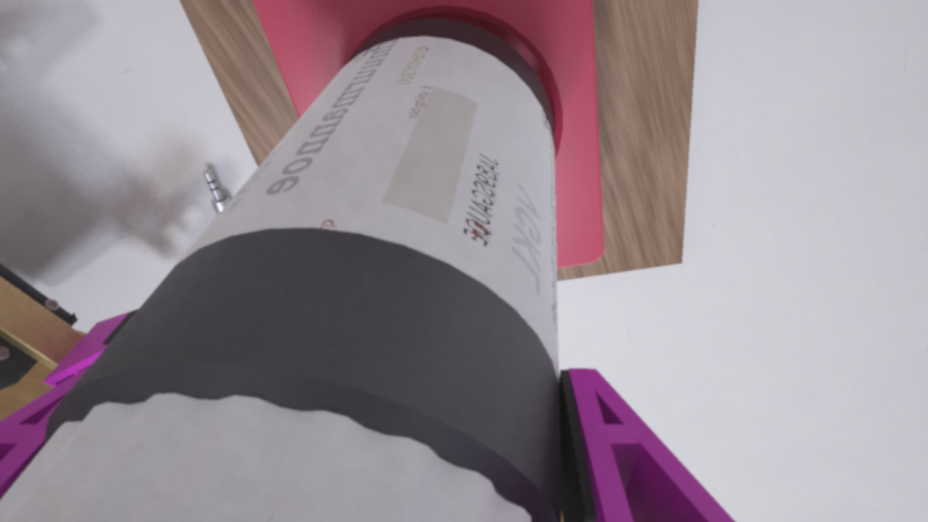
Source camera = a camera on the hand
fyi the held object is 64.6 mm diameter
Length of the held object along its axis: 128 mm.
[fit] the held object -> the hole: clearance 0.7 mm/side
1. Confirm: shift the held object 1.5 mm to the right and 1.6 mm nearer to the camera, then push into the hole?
Not yet. That move goes the wrong way. Tilt the held object's rear end 5° to the right and 5° nearer to the camera, pivoting on its leading end. Shift the held object 1.5 mm to the right and 1.6 mm further from the camera. Then guide it straight in.
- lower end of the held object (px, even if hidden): (443, 133)
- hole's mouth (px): (449, 131)
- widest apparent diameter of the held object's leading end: 208 px
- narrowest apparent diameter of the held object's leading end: 188 px
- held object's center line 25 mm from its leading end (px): (429, 176)
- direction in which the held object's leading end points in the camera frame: [0.11, -0.64, 0.76]
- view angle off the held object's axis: 27°
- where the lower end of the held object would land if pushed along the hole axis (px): (444, 125)
